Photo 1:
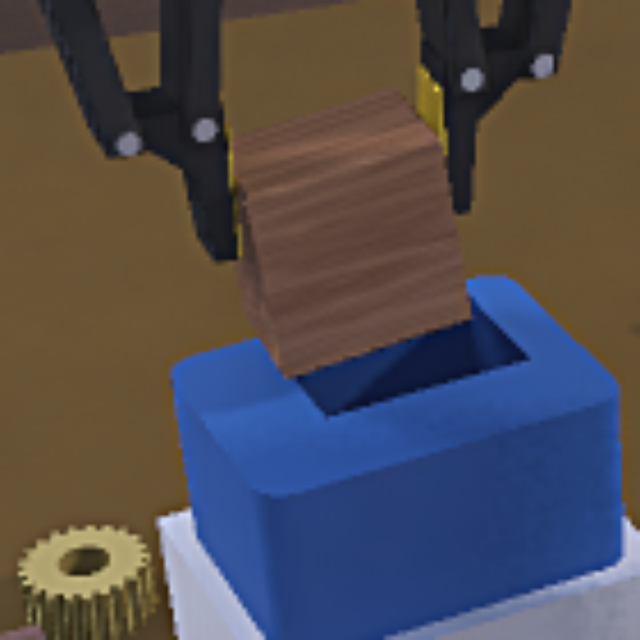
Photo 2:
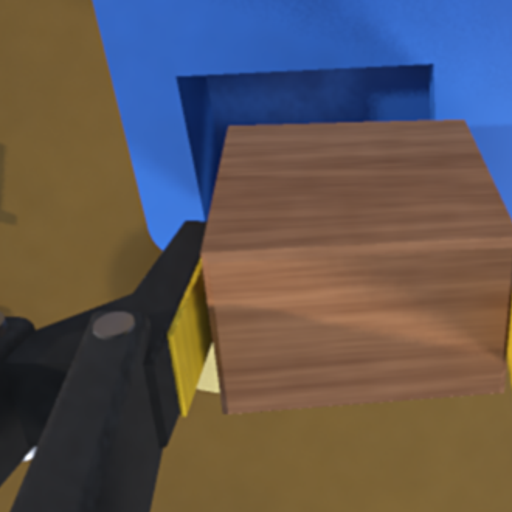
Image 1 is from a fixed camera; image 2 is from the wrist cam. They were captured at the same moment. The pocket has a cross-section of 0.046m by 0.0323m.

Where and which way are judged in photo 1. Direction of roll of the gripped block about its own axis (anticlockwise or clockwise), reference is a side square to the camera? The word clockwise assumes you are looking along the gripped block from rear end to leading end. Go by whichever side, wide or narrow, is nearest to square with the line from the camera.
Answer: Anticlockwise
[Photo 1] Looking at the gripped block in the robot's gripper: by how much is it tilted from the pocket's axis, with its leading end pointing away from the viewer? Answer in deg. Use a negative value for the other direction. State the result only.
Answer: 1
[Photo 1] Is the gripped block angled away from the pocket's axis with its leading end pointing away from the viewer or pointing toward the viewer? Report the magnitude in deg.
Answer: 1 degree away
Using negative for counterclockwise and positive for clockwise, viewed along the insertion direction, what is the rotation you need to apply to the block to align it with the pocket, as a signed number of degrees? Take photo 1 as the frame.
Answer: -3°
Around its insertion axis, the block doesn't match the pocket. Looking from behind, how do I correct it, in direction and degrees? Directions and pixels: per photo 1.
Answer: Counter-clockwise by 3°
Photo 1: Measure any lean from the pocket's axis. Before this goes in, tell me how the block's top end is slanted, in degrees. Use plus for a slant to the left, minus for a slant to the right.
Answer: +5°
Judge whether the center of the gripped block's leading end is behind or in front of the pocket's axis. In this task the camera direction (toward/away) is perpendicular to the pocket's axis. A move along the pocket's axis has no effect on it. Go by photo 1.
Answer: Behind
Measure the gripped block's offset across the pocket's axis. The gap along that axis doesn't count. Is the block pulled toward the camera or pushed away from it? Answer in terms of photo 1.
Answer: pushed
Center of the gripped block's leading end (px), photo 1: [359, 322]
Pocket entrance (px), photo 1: [399, 354]
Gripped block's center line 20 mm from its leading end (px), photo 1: [341, 238]
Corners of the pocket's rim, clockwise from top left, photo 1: [270, 349], [468, 294], [531, 359], [326, 418]
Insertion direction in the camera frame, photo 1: [0.08, 0.78, 0.62]
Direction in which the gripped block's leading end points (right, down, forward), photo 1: [0.16, 0.76, 0.64]
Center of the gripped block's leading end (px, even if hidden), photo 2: [350, 189]
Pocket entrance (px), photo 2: [314, 151]
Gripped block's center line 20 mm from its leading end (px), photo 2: [356, 246]
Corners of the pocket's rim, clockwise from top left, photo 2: [175, 76], [433, 63], [438, 218], [206, 231]
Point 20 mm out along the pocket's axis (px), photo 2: [305, 202]
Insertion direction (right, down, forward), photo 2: [-0.05, -0.48, 0.87]
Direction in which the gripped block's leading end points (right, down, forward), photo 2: [-0.14, -0.48, 0.87]
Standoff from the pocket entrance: 7 mm
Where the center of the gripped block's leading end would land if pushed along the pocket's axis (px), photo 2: [351, 171]
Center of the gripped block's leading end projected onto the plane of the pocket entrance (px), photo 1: [362, 353]
